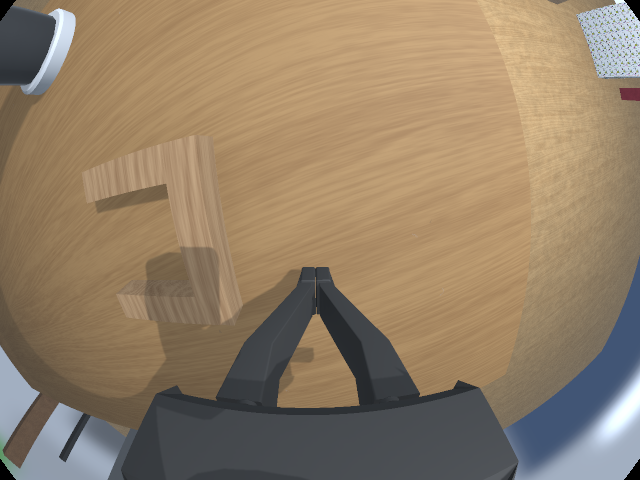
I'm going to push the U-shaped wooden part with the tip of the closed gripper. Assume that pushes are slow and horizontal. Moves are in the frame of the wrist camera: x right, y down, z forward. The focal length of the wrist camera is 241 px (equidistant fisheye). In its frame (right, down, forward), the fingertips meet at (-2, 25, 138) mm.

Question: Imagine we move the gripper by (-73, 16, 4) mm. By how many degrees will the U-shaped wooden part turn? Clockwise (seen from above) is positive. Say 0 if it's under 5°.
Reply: 17

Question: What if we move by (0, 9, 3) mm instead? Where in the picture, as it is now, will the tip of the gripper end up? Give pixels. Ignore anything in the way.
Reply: (315, 298)

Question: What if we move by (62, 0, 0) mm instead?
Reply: (417, 281)
